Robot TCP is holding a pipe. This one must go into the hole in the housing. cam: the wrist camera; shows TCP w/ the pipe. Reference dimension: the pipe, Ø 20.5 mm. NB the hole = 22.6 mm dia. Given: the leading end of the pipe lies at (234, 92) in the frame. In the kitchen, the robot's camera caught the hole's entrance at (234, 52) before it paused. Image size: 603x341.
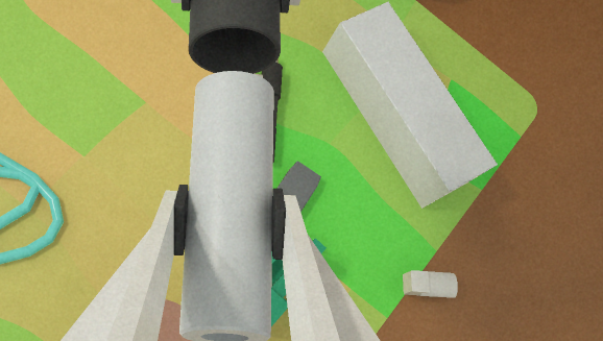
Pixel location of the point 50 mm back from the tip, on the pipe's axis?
(227, 280)

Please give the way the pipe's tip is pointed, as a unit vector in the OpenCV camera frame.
[0.04, -0.92, 0.39]

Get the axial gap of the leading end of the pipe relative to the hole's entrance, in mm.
13 mm

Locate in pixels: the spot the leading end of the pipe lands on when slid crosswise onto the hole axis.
(233, 96)

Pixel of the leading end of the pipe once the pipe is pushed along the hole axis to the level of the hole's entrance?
(235, 48)

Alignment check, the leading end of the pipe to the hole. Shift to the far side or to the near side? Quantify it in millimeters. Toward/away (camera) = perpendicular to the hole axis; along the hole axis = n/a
far side, 2 mm

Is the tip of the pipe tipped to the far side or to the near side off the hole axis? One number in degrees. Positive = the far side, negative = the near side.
1

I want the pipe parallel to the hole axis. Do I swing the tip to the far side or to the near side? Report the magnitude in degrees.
near side, 1°

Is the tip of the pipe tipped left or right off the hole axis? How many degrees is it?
right, 1°
